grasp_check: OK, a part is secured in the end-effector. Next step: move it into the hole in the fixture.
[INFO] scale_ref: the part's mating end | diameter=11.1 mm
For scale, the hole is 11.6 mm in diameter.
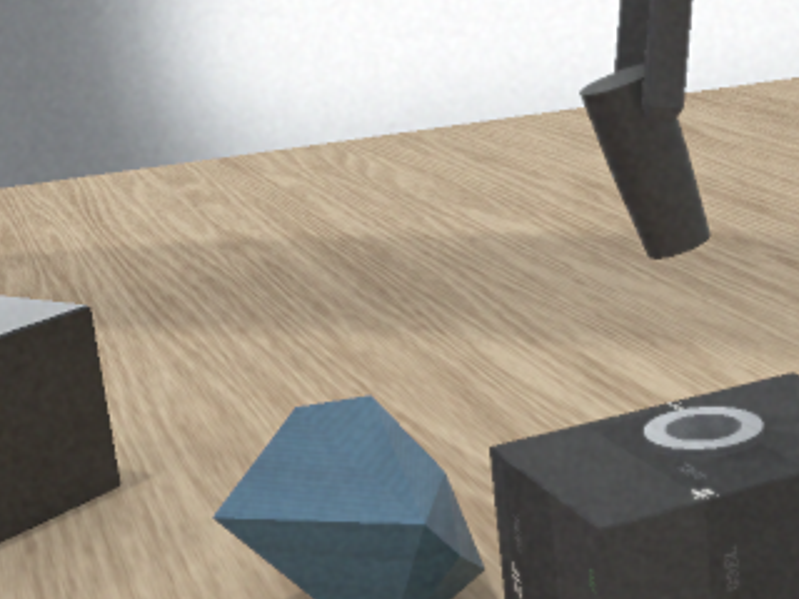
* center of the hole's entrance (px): [703, 427]
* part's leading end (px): [679, 244]
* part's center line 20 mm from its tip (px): [632, 112]
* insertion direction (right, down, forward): [0.07, 0.96, 0.27]
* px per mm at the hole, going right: 6.7
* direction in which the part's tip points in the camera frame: [0.33, 0.89, 0.31]
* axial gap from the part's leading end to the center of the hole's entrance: 30 mm
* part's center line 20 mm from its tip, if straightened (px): [669, 103]
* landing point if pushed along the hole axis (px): [692, 443]
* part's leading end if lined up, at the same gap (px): [690, 233]
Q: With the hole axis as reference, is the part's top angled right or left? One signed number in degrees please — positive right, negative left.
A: -15
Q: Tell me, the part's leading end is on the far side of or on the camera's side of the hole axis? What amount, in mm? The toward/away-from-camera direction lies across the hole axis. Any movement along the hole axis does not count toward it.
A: camera's side, 7 mm
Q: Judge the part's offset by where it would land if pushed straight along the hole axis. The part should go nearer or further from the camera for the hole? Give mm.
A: Further, 7 mm.
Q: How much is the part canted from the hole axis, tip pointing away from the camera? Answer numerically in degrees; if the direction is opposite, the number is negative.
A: +3
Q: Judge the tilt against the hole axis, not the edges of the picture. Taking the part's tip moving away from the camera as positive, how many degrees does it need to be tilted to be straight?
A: -3°
